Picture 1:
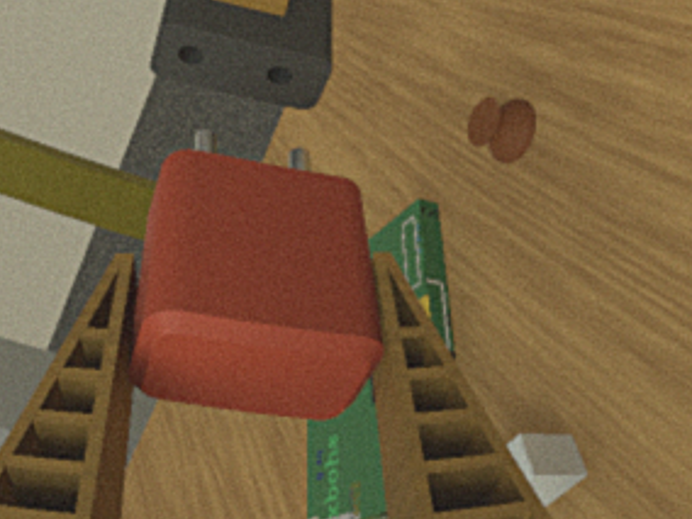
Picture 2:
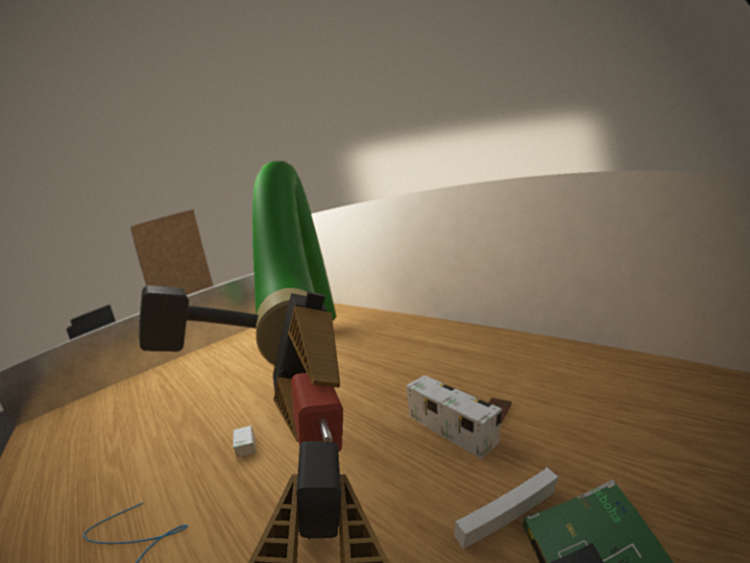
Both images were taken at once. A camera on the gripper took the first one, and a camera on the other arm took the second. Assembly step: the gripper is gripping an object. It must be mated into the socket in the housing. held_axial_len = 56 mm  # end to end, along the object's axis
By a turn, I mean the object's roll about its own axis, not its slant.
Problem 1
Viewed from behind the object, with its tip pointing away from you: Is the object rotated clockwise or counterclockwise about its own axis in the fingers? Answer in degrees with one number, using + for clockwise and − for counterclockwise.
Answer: 15
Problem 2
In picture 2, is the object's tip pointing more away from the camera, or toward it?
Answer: Toward
